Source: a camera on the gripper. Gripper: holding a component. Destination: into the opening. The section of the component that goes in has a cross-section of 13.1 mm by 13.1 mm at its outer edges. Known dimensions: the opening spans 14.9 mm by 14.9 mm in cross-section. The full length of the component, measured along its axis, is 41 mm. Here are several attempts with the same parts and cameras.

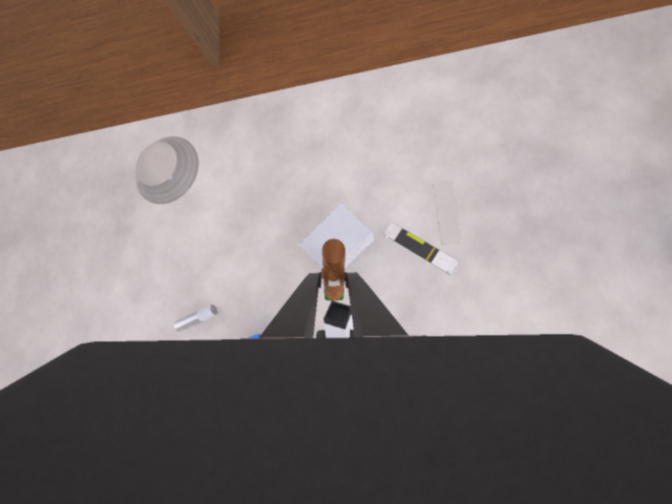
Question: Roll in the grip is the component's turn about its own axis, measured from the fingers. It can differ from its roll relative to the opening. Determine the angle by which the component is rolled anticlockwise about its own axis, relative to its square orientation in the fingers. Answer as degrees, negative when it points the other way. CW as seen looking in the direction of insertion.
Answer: 0

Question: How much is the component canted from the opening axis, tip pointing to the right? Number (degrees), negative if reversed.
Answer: -3

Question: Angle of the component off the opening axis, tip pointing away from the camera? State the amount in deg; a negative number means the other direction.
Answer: 0

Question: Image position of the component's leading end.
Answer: (334, 293)

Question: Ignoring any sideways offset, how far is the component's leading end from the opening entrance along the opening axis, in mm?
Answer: 30.2 mm

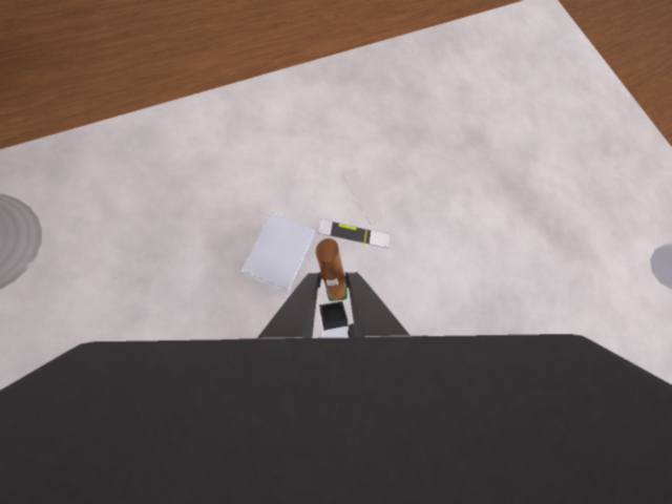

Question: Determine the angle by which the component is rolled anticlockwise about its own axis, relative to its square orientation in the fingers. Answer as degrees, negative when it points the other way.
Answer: 0

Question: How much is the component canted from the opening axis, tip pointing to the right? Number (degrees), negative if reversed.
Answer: 9

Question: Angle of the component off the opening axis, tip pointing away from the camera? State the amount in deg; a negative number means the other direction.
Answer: 1

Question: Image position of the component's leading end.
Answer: (338, 293)

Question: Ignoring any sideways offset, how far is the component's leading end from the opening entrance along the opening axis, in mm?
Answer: 17.1 mm

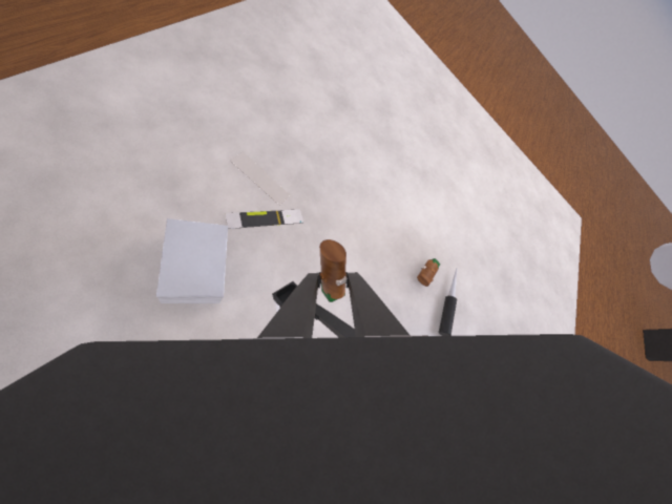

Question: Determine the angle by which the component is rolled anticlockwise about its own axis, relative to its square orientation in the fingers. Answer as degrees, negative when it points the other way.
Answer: 30

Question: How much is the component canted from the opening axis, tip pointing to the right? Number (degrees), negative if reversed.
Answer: 0

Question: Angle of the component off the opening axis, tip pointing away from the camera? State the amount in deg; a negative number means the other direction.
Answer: 0

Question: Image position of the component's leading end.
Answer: (333, 293)

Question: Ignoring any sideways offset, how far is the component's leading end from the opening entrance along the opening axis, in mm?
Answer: 0.2 mm
